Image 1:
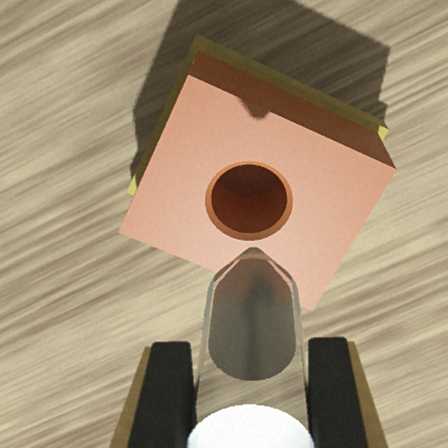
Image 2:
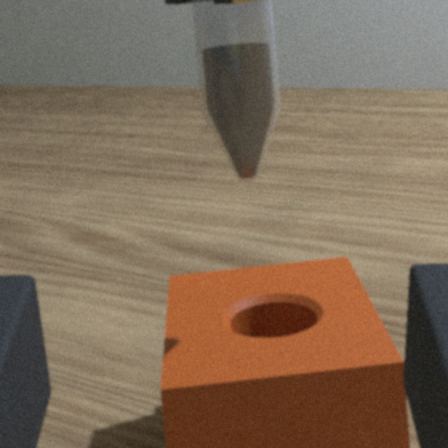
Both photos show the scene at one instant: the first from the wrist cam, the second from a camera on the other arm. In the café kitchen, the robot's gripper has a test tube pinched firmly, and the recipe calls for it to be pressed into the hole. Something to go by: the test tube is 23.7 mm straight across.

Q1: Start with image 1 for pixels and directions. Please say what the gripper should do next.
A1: Move the test tube 1.9 mm to the left and 3.5 mm further from the camera. Then slide it straight in.
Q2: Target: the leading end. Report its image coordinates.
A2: (253, 255)
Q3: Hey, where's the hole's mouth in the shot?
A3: (249, 201)
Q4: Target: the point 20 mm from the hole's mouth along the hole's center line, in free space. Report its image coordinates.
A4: (248, 228)
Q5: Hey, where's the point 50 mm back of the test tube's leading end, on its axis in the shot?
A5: (251, 375)
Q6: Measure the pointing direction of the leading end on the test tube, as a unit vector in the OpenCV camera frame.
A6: [0.00, -0.36, 0.93]
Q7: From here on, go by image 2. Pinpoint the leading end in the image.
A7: (247, 178)
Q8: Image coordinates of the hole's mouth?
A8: (272, 314)
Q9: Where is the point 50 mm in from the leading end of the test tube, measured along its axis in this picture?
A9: (232, 13)
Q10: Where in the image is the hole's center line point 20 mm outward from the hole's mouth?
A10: (267, 250)
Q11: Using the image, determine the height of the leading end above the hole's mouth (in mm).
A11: 42.8 mm
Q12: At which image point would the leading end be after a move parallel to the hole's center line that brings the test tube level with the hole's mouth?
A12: (259, 315)
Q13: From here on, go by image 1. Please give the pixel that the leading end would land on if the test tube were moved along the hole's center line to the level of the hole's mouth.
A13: (254, 192)
